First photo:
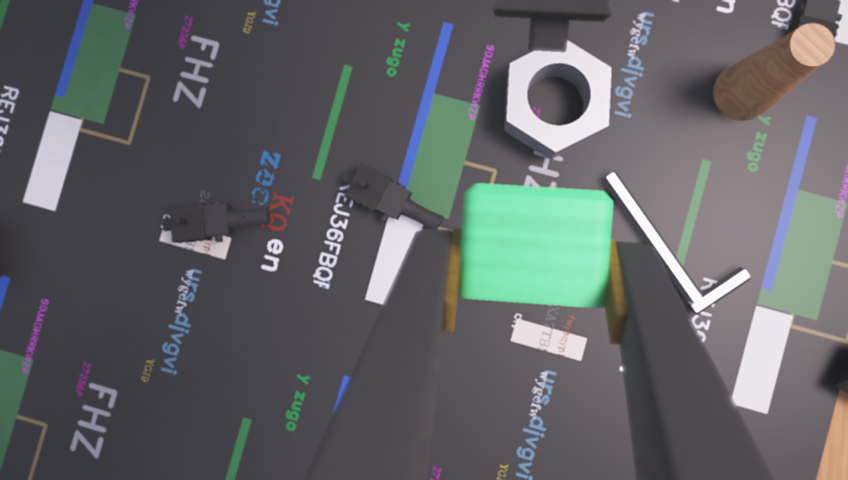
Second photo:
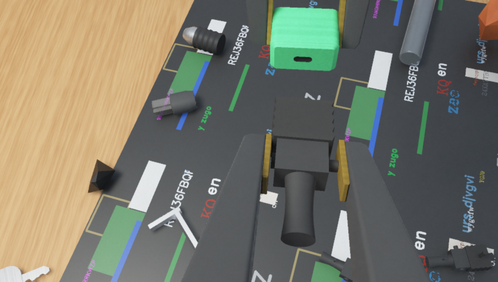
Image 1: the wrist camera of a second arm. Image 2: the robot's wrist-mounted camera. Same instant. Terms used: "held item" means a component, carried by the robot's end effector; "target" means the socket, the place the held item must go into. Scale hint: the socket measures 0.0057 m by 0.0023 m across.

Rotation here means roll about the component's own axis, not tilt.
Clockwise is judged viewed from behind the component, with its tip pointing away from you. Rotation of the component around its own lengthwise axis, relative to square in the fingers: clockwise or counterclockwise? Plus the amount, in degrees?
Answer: 0.0 degrees
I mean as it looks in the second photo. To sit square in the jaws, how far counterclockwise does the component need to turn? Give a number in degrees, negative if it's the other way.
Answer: 0.0
